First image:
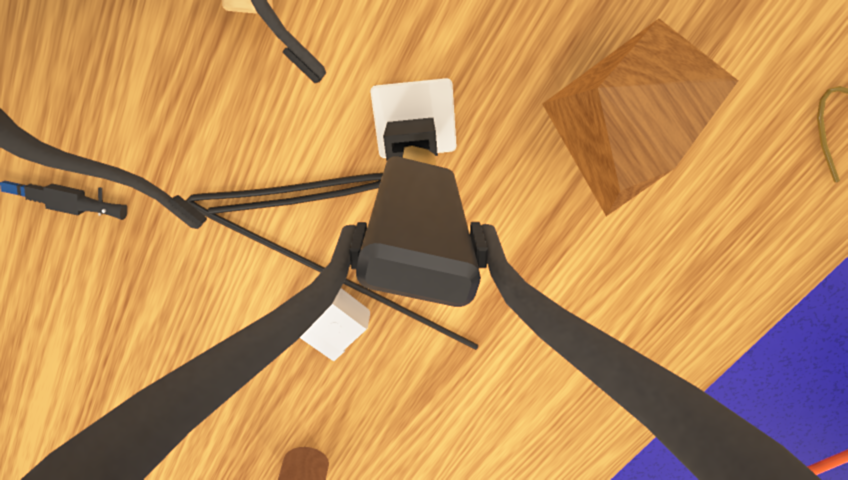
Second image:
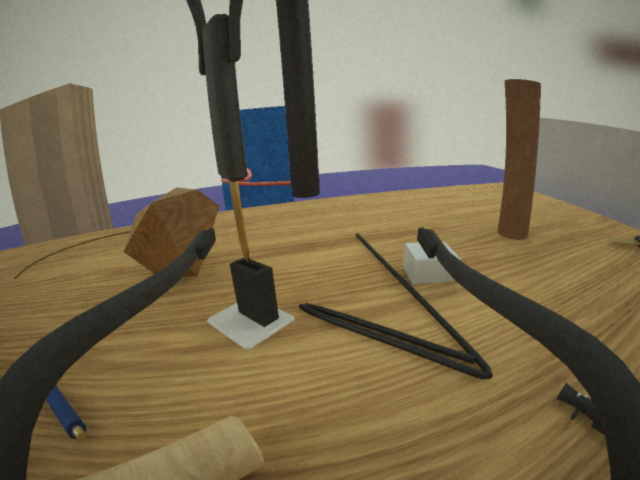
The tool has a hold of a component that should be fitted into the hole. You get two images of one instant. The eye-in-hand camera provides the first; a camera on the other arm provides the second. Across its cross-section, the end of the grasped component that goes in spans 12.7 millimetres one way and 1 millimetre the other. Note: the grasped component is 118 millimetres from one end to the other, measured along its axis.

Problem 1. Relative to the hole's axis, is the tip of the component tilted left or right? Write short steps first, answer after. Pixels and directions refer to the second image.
Tip at (246, 260)
50 mm back along its center line: (230, 163)
If it were straight, that would be at (234, 162)
The difference has a component of 3.5 px left
At about 2.13 px/mm, that's 3.5 / 2.13 = 1.6 mm
Its rear end leans asin(1.6 / 50) = 2° that way, so its tip points right
So: right

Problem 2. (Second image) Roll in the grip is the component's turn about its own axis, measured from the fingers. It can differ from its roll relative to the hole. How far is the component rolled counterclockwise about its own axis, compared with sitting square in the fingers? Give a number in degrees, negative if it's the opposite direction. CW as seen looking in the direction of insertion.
-14

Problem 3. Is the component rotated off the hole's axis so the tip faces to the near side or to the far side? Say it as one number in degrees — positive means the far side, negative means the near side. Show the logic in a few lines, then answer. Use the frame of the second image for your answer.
If it were straight, the component would be seen about 66° from end-on
It's seen about 65° from end-on
Its rear end leans 66 - 65 = 1° to the near side, so its tip points to the far side
So: 1

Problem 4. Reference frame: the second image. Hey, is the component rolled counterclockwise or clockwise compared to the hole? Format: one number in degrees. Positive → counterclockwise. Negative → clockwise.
-19

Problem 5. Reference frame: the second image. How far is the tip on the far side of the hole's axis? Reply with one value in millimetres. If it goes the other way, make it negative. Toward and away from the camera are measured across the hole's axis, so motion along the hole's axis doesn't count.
3.6

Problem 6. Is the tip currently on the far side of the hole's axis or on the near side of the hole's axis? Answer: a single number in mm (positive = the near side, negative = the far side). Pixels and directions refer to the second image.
-3.6
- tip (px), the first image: (419, 148)
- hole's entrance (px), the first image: (410, 146)
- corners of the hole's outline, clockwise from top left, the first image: (391, 142), (429, 139), (430, 149), (392, 153)
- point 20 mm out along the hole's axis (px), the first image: (410, 159)
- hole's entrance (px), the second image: (250, 265)
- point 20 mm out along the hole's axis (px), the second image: (244, 227)
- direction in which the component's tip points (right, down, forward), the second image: [0.08, 0.92, 0.40]
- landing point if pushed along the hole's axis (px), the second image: (247, 262)
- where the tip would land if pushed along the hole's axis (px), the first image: (419, 147)
